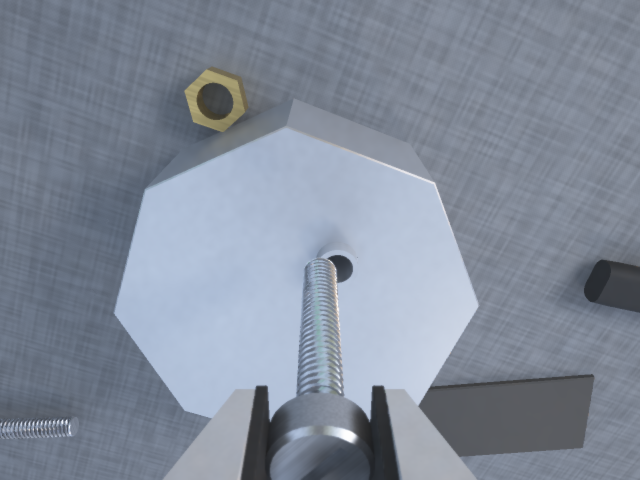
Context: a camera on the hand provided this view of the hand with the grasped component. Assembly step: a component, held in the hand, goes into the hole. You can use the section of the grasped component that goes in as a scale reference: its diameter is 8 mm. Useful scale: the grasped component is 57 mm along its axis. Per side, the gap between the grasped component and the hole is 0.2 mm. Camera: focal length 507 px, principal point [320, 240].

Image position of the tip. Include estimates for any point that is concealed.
[320, 271]
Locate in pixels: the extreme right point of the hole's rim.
[353, 268]
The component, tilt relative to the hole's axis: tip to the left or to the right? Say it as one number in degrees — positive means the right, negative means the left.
0.0
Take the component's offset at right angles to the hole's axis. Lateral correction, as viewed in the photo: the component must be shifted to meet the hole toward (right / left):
Right
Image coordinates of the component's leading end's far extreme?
[320, 285]
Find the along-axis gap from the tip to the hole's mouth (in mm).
11.1
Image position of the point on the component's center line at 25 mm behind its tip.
[320, 333]
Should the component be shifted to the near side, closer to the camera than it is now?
No
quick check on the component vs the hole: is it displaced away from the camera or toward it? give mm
toward the camera, 5.5 mm
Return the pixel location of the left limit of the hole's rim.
[321, 269]
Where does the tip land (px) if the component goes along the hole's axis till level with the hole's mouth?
[320, 250]
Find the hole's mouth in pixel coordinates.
[337, 269]
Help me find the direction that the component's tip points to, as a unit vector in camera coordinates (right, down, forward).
[0.00, -0.42, 0.91]
